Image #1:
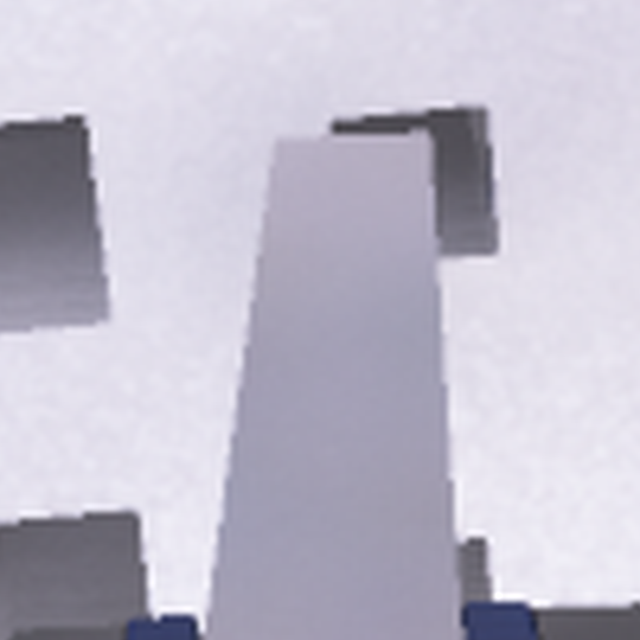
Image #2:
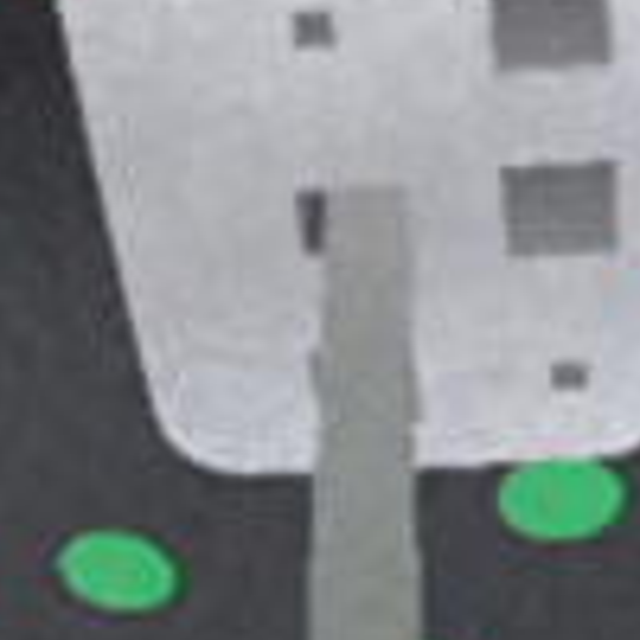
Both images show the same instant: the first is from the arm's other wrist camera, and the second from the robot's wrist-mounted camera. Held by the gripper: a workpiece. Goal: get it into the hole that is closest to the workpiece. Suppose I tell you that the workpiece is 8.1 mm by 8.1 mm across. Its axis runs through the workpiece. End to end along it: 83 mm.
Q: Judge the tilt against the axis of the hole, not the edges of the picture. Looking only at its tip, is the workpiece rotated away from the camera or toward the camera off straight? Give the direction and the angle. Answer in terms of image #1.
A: Away from the camera, 3.3°
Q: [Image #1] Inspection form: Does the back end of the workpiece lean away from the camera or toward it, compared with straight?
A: The back end leans 3.3° toward the camera.
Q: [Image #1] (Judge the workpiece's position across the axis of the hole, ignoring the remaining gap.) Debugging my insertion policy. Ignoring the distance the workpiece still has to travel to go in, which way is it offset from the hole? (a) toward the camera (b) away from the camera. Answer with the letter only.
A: b
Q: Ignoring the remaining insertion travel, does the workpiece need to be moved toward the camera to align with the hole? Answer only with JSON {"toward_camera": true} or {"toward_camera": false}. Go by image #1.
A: {"toward_camera": true}
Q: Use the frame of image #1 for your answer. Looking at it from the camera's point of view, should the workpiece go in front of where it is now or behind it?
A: front
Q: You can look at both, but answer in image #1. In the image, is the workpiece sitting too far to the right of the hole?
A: No
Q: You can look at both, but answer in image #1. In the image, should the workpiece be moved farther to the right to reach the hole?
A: Yes
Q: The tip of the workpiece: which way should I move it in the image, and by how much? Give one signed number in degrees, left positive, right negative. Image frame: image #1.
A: 1.8°
